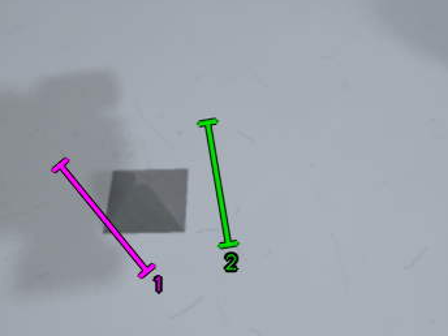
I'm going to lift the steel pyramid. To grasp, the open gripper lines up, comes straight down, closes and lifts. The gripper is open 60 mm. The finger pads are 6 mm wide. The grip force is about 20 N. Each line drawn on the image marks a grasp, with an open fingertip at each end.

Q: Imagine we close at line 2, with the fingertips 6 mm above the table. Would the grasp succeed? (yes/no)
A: no
